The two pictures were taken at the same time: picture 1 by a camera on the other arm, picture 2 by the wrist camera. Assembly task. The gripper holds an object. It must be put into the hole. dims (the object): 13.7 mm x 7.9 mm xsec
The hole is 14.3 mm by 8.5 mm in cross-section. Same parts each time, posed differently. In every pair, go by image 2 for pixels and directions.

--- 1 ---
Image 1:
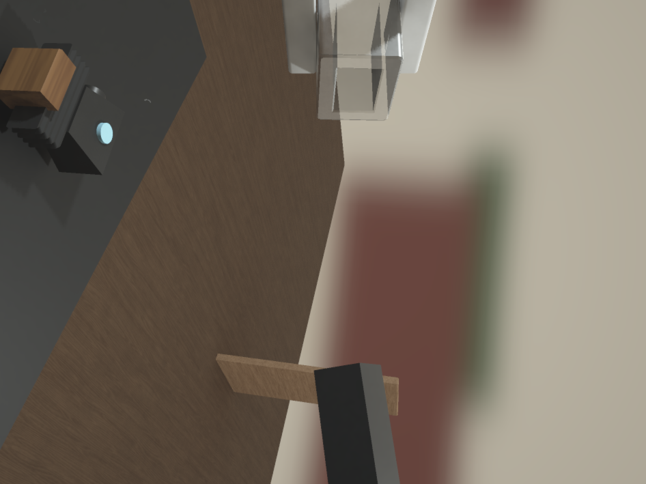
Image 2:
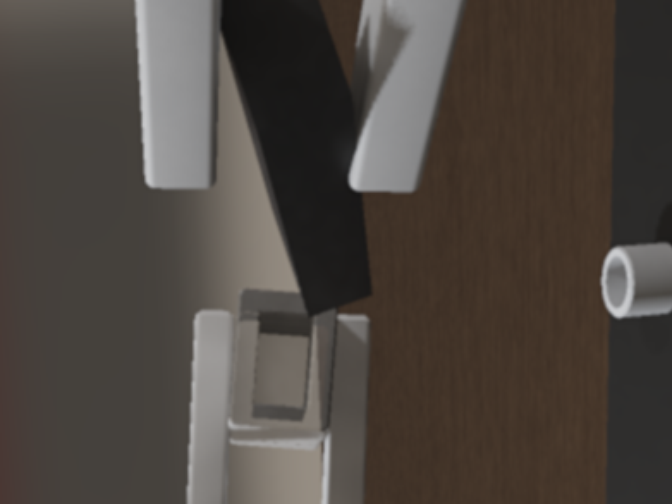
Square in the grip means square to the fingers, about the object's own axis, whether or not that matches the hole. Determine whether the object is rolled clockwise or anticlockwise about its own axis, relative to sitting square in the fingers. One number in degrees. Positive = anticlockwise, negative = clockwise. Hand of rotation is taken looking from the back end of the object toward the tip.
19
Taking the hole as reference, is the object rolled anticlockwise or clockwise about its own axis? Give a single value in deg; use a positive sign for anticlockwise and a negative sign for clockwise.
23
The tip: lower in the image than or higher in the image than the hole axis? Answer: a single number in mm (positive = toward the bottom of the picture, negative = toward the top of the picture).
-2.2
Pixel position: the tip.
[322, 253]
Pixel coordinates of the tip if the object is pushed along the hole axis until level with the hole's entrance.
[299, 345]

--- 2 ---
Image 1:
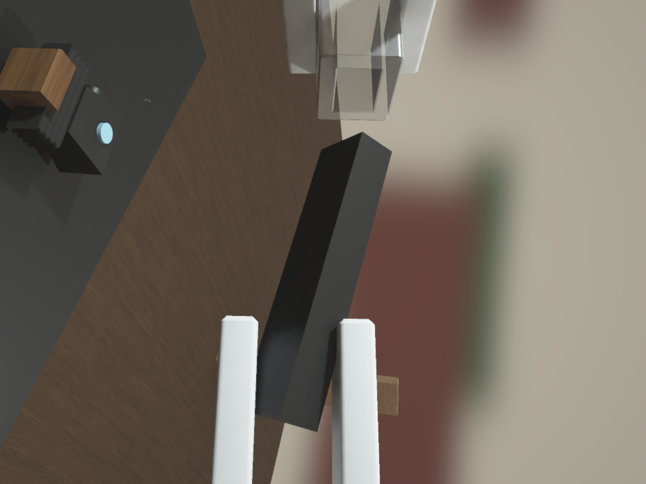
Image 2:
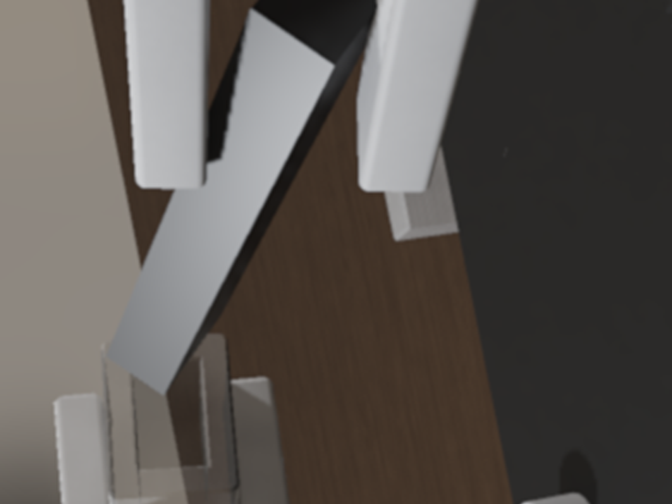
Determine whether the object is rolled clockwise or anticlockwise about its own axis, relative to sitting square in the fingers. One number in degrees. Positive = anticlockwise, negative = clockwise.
-29
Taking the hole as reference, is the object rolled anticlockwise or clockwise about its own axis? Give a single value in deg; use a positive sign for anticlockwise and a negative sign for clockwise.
-35
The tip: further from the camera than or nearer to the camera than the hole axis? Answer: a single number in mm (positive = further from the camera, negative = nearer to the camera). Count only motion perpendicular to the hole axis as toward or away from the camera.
4.6
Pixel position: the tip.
[164, 335]
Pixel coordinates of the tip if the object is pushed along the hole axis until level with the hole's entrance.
[166, 379]

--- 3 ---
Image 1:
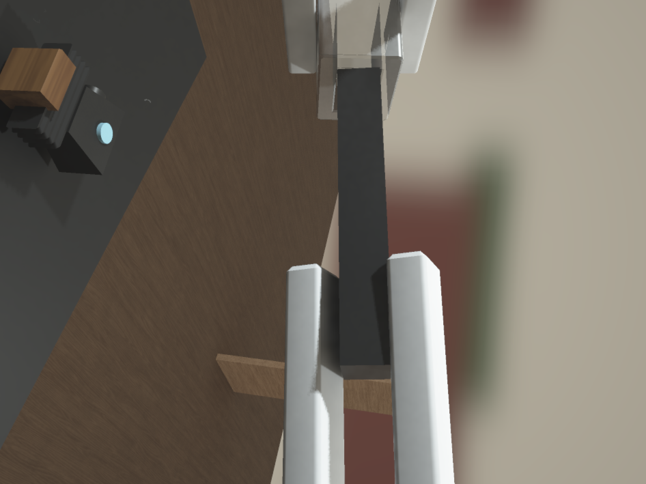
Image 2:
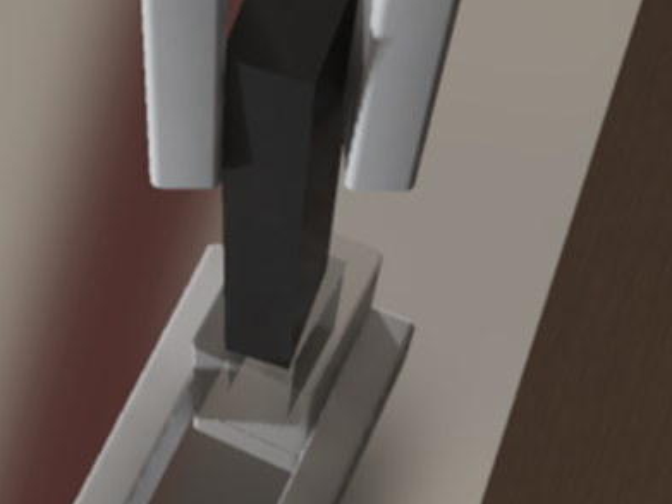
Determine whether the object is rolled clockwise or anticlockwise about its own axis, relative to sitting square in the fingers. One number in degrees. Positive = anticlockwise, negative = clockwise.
-19
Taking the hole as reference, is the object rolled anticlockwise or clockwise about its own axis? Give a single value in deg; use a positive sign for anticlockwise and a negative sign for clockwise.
7
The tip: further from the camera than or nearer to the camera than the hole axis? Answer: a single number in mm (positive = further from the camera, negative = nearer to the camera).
-2.8
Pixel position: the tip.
[276, 308]
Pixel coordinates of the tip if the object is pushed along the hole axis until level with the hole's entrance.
[275, 317]

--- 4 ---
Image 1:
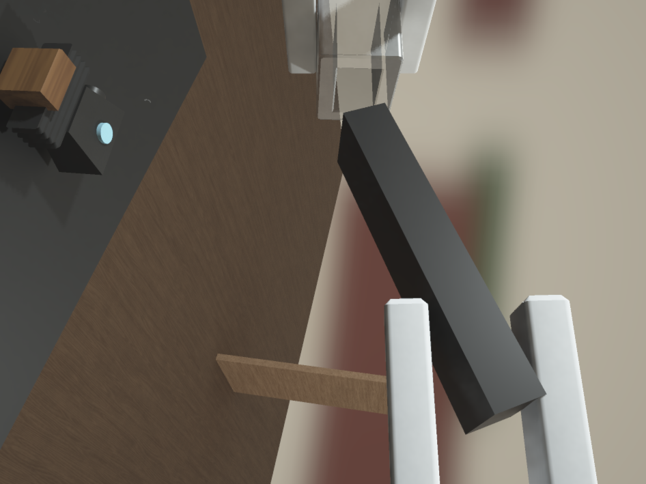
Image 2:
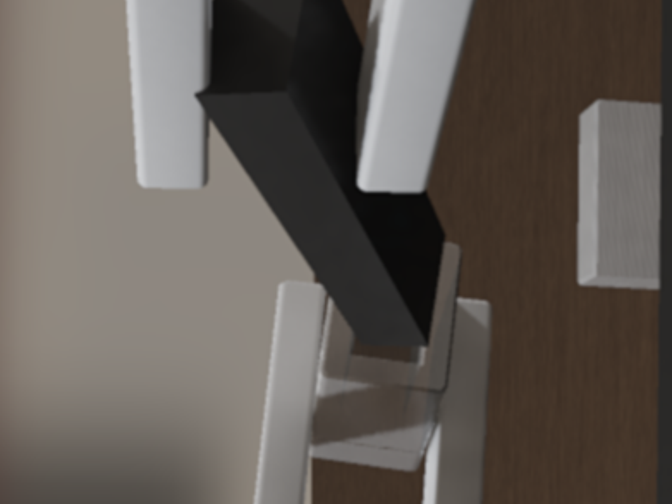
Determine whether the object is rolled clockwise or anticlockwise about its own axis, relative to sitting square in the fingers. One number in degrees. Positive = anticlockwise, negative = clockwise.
-10
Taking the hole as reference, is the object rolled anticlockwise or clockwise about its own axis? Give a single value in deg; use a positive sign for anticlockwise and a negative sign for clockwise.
-3
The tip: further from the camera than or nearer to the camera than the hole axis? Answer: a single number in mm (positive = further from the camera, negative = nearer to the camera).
-5.1
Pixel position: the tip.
[403, 290]
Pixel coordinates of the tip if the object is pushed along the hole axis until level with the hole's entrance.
[389, 344]

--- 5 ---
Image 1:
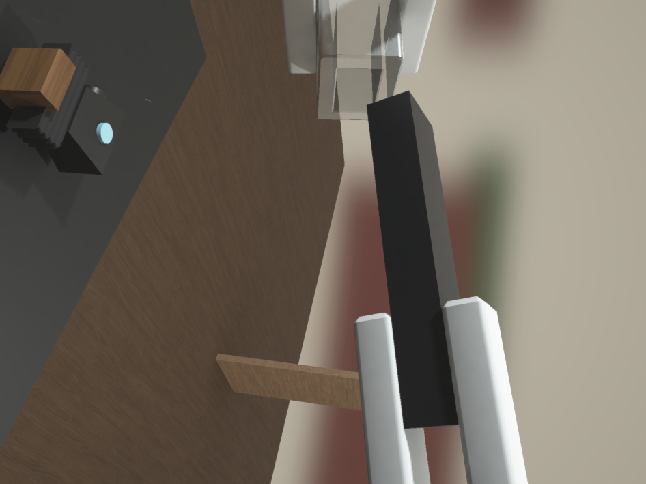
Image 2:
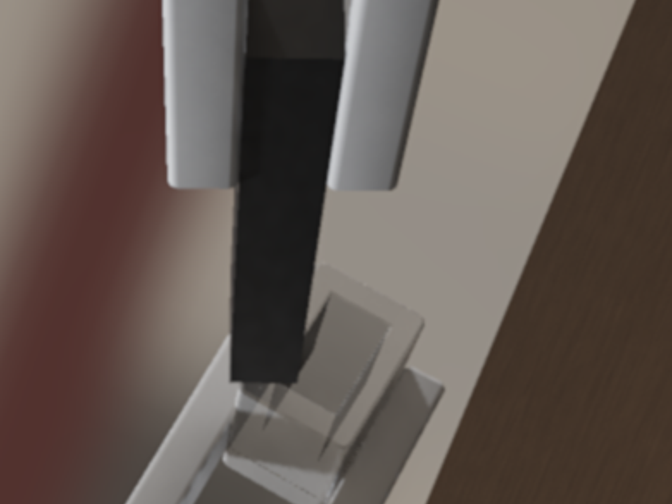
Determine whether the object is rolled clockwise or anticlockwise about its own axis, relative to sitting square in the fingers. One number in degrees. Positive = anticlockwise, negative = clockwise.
0
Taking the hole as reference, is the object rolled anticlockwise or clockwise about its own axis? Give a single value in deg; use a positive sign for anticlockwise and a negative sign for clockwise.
30
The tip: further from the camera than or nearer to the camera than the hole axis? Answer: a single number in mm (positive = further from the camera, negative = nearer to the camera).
-5.3
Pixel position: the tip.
[263, 330]
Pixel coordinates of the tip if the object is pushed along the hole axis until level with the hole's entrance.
[254, 369]
